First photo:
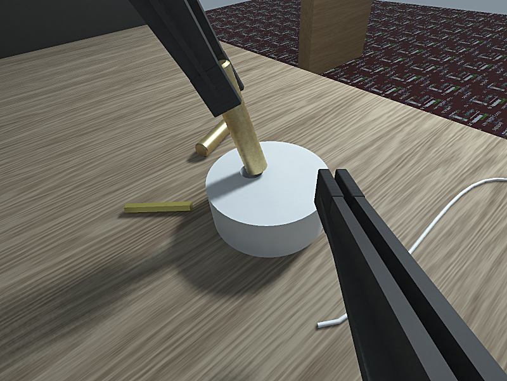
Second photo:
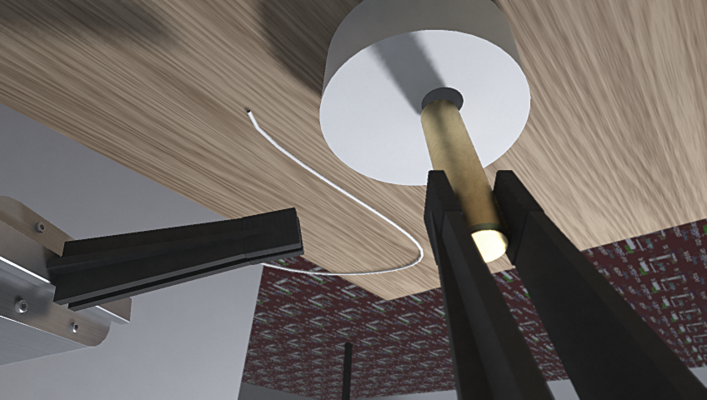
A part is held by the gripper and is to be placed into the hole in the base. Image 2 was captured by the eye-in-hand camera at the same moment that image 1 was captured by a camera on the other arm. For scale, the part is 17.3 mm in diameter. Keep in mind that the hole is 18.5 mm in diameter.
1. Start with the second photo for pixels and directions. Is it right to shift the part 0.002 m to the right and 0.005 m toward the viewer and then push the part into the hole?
No. Swing the part's rear end 6.3° to the left and 13.8° away from the viewer, pivoting on its tip. Then make that move, and guide it straight in.
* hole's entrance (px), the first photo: [251, 170]
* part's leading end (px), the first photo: [257, 169]
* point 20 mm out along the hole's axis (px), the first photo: [249, 150]
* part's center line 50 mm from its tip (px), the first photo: [234, 112]
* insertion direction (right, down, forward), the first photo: [0.07, 0.72, 0.69]
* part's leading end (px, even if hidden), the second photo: [438, 114]
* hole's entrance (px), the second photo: [442, 103]
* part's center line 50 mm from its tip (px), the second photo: [461, 181]
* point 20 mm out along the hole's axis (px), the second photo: [445, 136]
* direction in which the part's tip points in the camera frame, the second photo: [0.00, -0.65, 0.76]
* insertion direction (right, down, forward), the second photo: [0.05, -0.82, 0.57]
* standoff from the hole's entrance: 0.002 m
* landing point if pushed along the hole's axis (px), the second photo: [438, 111]
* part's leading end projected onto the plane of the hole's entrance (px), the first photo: [257, 171]

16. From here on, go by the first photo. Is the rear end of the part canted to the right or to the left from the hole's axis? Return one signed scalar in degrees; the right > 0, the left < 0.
-14.6

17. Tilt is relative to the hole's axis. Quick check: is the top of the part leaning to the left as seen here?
Yes.
